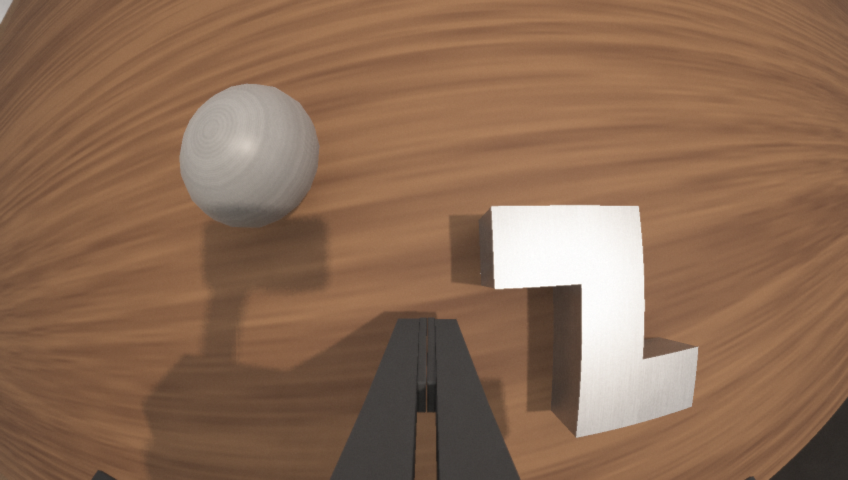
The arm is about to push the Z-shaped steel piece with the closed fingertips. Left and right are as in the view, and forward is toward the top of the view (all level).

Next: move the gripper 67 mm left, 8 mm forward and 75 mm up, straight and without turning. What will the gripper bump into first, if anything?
Nothing
